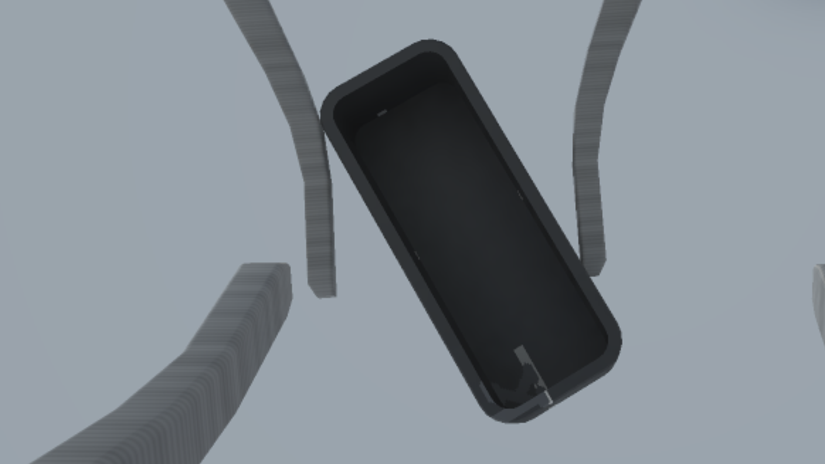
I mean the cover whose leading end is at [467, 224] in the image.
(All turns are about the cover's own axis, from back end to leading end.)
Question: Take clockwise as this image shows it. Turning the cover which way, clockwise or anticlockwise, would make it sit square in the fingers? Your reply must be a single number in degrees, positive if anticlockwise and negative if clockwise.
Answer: -26
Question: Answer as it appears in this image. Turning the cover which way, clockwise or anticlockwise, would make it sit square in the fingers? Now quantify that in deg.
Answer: 26° clockwise
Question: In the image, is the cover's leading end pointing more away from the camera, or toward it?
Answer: toward
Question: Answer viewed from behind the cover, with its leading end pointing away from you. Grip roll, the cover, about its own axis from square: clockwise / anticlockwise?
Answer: clockwise
